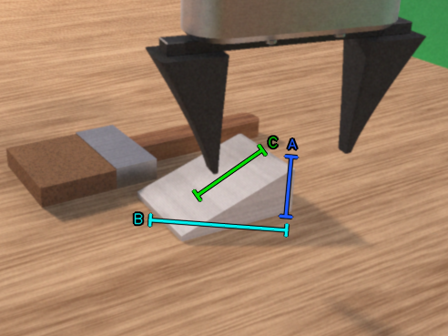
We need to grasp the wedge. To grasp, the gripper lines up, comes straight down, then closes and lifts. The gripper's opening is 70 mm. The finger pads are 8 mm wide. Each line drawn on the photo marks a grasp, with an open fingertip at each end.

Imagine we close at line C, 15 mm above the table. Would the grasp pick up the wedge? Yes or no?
No
